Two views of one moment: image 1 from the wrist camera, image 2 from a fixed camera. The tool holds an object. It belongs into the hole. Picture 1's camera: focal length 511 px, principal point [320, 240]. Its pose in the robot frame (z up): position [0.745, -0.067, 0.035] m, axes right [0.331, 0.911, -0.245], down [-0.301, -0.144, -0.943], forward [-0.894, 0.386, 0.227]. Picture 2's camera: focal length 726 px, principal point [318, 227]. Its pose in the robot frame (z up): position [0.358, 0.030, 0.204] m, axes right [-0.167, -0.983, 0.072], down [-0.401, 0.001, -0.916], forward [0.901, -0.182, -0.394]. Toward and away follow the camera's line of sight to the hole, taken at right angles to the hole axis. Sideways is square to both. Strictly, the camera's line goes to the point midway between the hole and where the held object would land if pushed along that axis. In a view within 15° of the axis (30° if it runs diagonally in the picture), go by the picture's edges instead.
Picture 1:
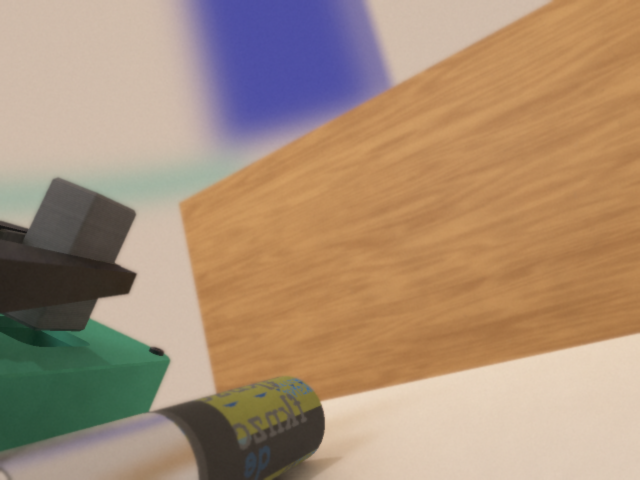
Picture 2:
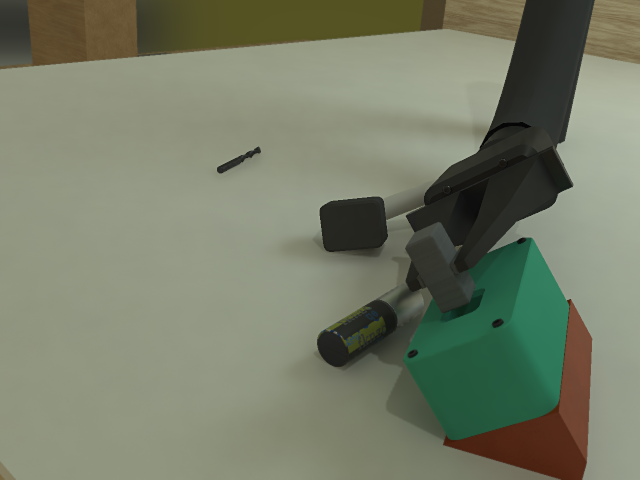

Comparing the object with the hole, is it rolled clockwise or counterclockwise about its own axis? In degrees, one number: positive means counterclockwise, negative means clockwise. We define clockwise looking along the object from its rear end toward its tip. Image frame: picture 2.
0

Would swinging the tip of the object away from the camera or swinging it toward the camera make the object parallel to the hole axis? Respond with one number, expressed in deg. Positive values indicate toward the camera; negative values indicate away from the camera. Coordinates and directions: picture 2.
0

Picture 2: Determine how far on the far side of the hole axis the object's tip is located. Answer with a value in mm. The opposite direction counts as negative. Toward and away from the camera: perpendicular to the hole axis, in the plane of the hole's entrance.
0.1

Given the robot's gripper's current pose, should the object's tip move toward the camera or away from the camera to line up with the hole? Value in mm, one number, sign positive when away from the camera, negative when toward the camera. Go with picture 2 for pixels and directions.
-0.1
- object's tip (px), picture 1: [39, 321]
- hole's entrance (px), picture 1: [35, 331]
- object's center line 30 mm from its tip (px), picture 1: [93, 204]
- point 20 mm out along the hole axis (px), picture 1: [71, 252]
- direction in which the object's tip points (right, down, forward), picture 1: [-0.37, 0.92, -0.11]
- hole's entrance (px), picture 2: [462, 305]
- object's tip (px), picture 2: [459, 300]
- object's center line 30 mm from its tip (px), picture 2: [425, 239]
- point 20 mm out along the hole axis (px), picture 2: [439, 265]
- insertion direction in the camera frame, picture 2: [0.50, 0.85, 0.14]
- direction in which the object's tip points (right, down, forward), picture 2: [0.50, 0.85, 0.14]
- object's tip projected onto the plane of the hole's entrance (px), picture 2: [462, 305]
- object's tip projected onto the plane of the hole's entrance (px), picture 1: [34, 331]
